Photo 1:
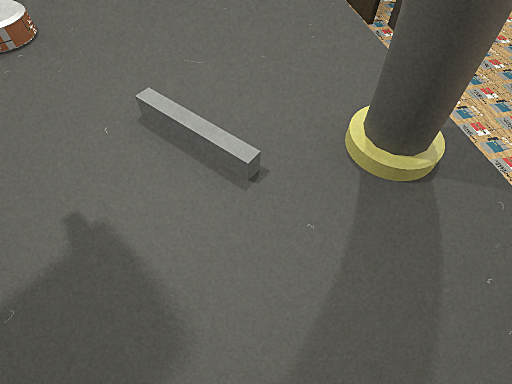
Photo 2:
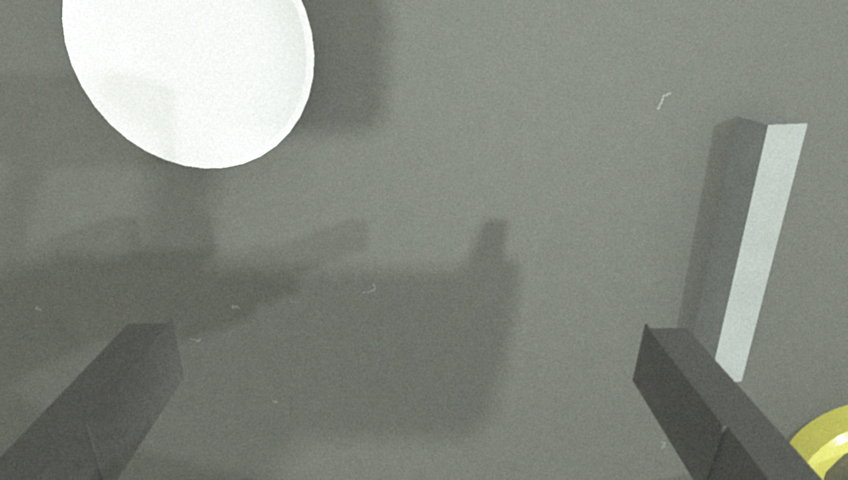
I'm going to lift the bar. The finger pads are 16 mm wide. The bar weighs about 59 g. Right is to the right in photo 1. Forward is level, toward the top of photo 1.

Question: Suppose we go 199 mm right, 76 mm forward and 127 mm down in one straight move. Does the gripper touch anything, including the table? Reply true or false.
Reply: false
